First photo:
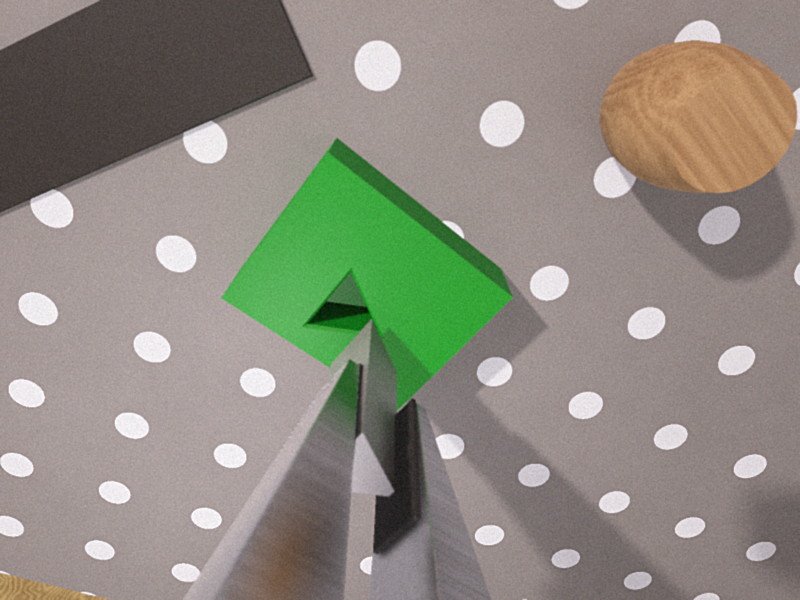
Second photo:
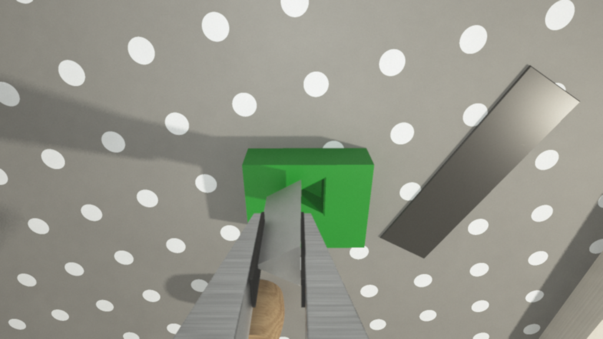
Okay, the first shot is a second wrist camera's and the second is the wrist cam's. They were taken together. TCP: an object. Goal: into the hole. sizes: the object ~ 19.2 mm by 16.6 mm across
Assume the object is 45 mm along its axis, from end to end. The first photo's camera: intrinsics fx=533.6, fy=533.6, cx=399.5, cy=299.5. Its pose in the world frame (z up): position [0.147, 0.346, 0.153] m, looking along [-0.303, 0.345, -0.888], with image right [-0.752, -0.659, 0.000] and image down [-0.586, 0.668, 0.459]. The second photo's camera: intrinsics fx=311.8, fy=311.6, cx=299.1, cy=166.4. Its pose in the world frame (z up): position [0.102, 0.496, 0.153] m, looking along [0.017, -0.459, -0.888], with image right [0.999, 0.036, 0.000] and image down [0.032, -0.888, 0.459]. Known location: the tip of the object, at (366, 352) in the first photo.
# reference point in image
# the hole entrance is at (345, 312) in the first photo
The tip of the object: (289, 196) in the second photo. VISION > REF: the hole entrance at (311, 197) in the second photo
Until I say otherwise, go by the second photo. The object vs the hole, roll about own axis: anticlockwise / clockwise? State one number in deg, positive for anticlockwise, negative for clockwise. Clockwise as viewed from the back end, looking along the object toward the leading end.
0
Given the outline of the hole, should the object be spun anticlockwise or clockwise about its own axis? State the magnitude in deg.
0°
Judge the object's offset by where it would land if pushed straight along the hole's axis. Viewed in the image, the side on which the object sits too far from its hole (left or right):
Left
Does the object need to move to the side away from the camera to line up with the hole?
Yes
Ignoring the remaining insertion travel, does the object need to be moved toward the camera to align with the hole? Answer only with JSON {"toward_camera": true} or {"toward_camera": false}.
{"toward_camera": false}
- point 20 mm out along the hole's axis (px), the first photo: (338, 350)
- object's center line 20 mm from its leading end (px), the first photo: (362, 396)
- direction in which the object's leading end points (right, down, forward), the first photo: [-0.01, -0.46, 0.89]
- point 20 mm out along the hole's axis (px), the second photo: (313, 221)
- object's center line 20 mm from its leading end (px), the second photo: (287, 222)
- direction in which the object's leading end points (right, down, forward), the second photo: [0.01, -0.46, 0.89]
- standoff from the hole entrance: 5.6 mm
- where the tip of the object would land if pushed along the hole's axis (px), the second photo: (289, 190)
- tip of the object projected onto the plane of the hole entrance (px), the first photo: (367, 341)
